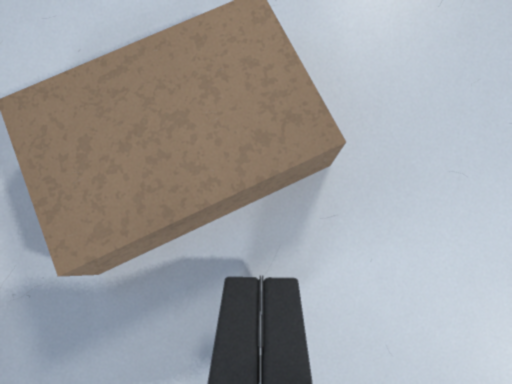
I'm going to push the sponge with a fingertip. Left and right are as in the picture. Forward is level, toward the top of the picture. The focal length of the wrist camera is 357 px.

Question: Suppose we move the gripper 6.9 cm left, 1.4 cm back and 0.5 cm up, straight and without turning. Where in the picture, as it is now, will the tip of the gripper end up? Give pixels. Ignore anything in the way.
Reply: (61, 343)

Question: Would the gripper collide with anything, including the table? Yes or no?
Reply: No

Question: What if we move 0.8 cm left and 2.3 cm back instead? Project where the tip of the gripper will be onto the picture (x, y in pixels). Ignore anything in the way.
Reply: (239, 367)
